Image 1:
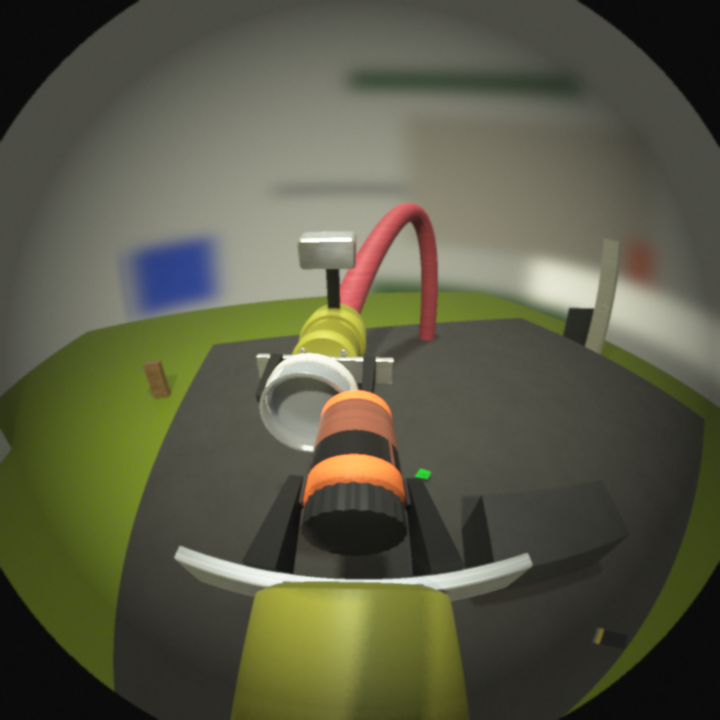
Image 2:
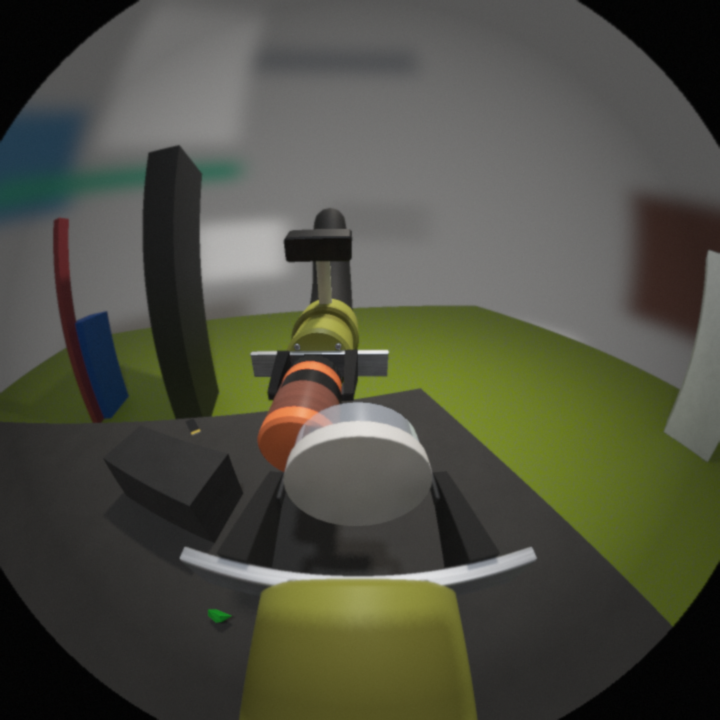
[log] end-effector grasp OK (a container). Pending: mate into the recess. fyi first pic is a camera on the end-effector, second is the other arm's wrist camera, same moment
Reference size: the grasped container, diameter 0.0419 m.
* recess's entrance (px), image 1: (306, 416)
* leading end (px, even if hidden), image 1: (356, 419)
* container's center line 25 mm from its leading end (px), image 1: (355, 447)
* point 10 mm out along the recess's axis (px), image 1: (303, 427)
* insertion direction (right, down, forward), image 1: [0.01, -0.38, 0.93]
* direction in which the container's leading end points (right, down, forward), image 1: [0.01, -0.38, 0.93]
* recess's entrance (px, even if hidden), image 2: (357, 452)
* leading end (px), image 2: (296, 451)
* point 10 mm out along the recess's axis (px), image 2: (356, 439)
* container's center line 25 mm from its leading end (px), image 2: (303, 421)
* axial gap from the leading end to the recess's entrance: 0.1 mm
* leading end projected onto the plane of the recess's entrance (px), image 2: (296, 451)
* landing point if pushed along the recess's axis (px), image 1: (356, 418)
